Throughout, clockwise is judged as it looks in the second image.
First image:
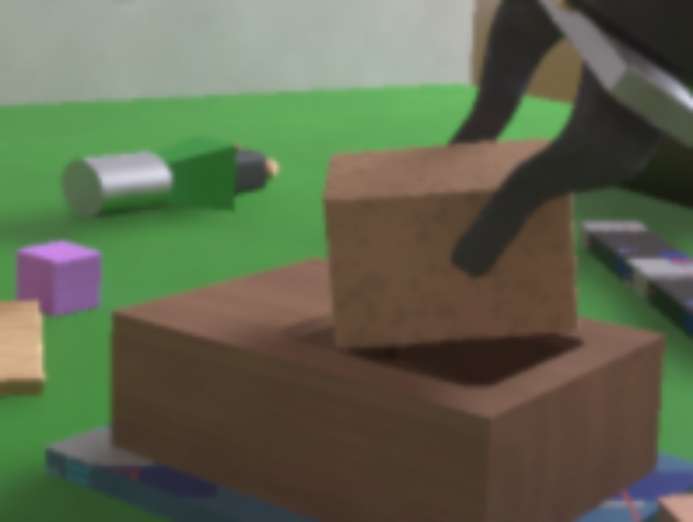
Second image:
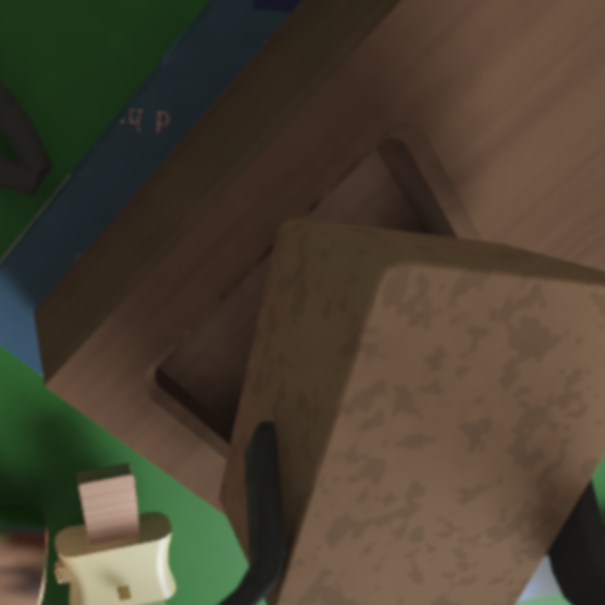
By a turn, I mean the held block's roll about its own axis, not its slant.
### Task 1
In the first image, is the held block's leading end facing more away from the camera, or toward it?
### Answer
Away
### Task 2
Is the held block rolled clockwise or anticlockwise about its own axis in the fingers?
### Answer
Clockwise
